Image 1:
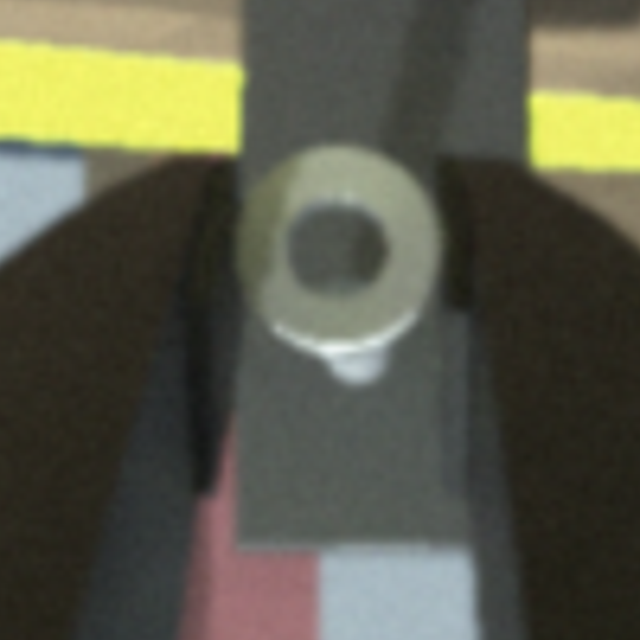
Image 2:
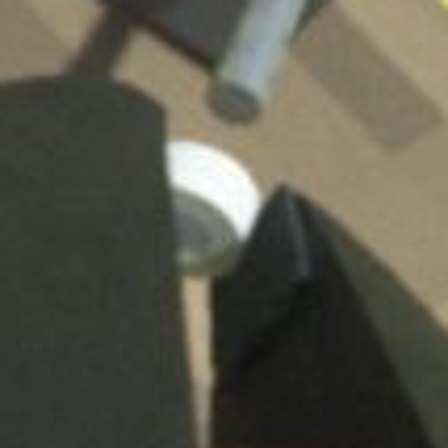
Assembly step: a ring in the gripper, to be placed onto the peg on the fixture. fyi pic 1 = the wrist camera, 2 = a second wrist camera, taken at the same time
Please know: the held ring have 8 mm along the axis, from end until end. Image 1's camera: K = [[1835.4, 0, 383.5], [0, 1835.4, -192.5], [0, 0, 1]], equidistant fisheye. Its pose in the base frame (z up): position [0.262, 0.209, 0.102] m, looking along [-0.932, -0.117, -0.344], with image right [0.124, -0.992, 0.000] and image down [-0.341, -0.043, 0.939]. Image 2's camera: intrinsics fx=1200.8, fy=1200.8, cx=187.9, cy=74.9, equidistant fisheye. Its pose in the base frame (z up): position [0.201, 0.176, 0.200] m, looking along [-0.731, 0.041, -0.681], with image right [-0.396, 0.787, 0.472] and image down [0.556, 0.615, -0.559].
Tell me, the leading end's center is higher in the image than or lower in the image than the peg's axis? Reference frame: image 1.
higher
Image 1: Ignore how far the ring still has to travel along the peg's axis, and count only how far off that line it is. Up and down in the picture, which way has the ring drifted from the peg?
Up
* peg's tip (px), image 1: (349, 317)
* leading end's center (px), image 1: (338, 256)
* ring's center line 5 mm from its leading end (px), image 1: (337, 250)
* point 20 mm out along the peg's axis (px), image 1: (345, 300)
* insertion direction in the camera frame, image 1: [0.00, 0.34, 0.94]
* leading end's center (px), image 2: (193, 190)
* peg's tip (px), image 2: (233, 104)
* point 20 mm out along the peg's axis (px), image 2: (190, 207)
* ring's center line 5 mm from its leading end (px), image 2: (182, 217)
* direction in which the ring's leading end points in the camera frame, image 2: [0.29, -0.63, 0.72]
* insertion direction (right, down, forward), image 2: [0.29, -0.63, 0.72]
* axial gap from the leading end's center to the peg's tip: 13.0 mm
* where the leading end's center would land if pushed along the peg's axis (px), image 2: (221, 125)
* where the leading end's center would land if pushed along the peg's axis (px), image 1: (342, 270)
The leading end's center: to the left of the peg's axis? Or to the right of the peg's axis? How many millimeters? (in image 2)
0.4 mm left
